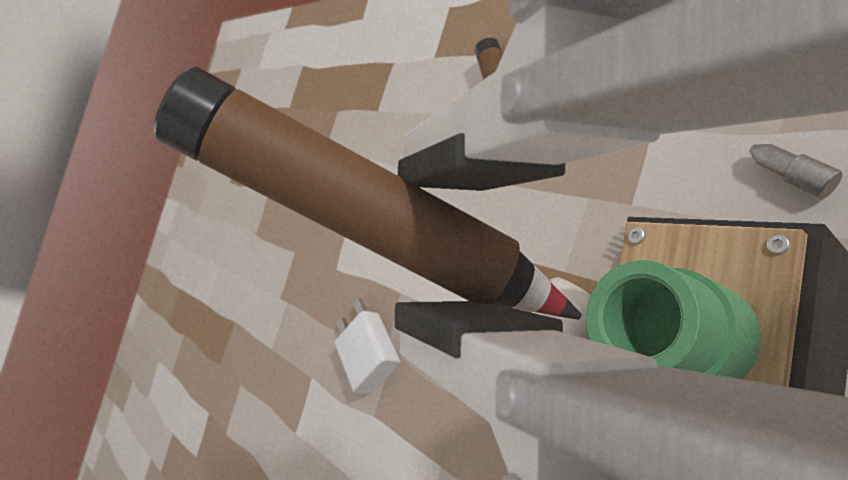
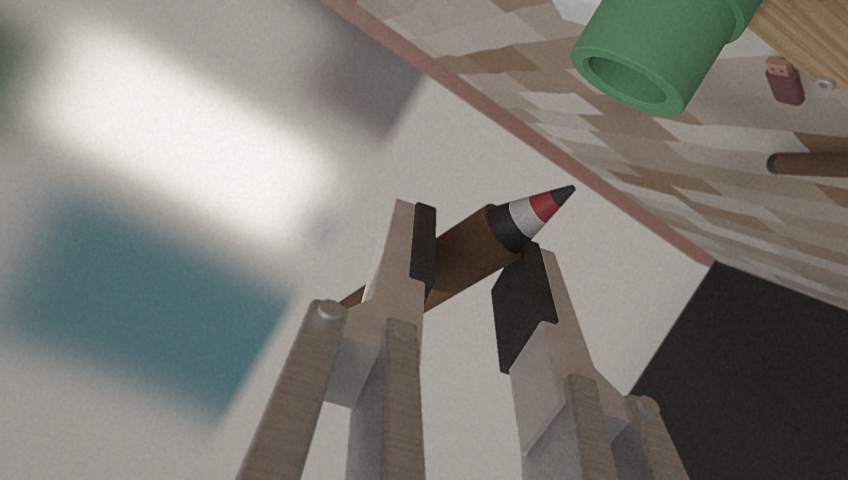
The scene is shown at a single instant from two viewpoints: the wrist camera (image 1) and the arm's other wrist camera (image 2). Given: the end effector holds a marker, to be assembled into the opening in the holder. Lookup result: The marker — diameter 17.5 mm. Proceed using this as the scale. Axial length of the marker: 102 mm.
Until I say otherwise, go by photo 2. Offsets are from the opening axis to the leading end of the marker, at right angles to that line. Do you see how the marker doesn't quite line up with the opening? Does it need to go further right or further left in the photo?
It needs to go further left.
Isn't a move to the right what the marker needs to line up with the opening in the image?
No
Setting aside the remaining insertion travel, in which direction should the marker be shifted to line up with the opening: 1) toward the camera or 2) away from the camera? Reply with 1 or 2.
1
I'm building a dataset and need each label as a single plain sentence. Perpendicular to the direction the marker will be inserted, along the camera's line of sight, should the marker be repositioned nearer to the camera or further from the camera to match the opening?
It should be repositioned nearer to the camera.
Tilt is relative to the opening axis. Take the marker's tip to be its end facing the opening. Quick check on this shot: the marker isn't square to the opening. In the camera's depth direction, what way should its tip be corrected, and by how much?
Away from the camera, 24.2°
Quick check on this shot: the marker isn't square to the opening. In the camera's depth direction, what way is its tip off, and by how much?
Toward the camera, 24.2°
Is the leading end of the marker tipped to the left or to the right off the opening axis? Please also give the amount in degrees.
25.8° right
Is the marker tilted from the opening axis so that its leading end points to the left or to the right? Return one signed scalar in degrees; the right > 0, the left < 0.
25.8
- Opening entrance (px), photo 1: (638, 316)
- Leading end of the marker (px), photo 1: (579, 316)
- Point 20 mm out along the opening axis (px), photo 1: (603, 306)
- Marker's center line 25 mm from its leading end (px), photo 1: (489, 269)
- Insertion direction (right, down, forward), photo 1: [0.69, 0.23, 0.69]
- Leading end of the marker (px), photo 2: (574, 187)
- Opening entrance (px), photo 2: (624, 83)
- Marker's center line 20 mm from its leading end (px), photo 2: (512, 225)
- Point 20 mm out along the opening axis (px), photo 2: (581, 152)
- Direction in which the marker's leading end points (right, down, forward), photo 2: [0.72, -0.49, -0.49]
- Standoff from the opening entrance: 2.8 cm
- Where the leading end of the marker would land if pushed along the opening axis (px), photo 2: (632, 92)
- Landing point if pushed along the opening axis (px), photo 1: (631, 329)
